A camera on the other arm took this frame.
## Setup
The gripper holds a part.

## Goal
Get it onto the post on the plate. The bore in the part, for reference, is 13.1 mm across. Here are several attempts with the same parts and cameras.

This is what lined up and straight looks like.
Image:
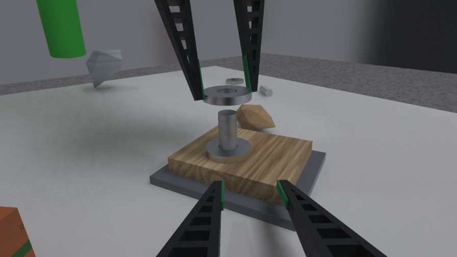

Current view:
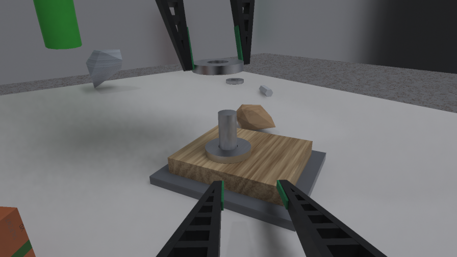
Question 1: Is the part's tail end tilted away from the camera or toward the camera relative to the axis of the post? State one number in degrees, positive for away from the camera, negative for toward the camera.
0
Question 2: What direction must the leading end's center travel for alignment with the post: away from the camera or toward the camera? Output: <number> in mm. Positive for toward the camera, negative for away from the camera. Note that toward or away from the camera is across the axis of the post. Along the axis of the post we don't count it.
-0.4
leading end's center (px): (218, 70)
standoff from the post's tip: 27.3 mm

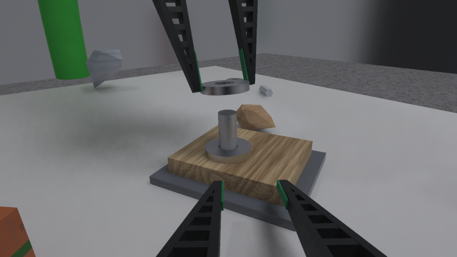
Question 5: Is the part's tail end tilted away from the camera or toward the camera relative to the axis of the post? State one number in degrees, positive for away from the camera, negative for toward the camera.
5
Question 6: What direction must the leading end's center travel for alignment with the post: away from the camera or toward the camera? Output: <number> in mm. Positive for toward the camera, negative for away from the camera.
2.2
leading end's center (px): (224, 91)
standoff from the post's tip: 13.7 mm

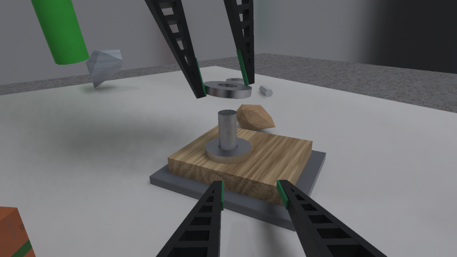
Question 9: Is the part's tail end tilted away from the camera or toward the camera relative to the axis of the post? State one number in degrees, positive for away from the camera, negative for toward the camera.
3
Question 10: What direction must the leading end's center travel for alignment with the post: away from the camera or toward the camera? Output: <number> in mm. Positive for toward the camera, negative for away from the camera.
5.2
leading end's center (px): (226, 93)
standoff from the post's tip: 11.5 mm

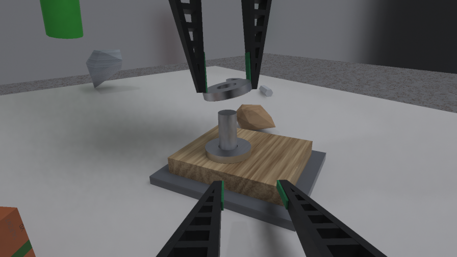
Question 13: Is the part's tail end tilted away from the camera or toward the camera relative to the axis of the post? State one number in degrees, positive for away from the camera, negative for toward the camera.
2
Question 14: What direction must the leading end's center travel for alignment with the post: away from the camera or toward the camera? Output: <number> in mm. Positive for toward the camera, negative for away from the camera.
2.4
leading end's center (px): (228, 93)
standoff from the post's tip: 11.9 mm

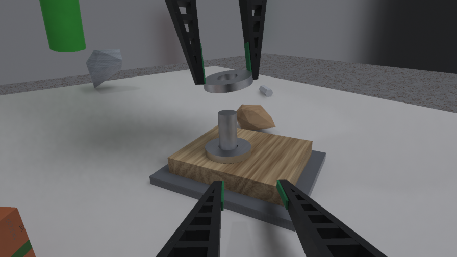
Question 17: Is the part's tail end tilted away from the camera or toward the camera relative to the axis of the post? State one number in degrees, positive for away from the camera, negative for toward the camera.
-4
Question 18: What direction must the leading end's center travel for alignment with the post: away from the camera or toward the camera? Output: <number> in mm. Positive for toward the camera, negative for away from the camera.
3.9
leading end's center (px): (228, 84)
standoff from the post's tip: 17.4 mm
